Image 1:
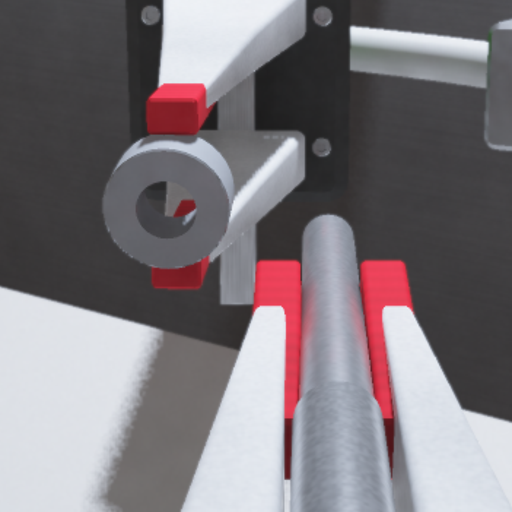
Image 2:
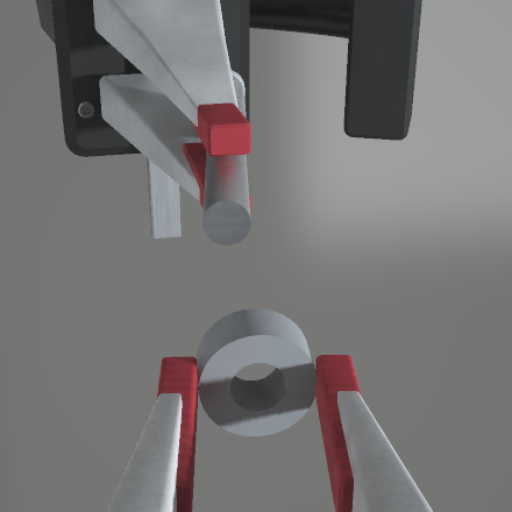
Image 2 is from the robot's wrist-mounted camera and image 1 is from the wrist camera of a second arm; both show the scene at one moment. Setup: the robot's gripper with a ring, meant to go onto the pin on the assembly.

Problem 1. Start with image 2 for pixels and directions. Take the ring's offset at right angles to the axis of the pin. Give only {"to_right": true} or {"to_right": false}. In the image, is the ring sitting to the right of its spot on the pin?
{"to_right": true}
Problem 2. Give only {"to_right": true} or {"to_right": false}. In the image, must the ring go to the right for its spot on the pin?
{"to_right": false}
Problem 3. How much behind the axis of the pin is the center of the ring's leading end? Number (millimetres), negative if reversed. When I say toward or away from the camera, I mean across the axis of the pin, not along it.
+25.1
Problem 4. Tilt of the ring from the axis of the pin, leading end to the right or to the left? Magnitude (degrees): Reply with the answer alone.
4° left
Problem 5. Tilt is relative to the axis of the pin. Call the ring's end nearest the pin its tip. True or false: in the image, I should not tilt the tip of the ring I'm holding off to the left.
True
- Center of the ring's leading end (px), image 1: (166, 210)
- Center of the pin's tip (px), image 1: (328, 239)
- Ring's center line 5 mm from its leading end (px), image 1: (170, 199)
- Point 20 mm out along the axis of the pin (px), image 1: (326, 204)
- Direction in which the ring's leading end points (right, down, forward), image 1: [-0.02, 0.31, -0.95]
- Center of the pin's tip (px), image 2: (226, 223)
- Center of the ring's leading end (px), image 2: (252, 357)
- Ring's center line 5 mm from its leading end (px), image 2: (255, 372)
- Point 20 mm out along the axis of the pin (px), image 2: (226, 276)
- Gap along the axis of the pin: 0.9 mm
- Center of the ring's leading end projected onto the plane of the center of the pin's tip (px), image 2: (252, 355)
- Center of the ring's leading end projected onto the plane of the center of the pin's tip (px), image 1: (165, 211)
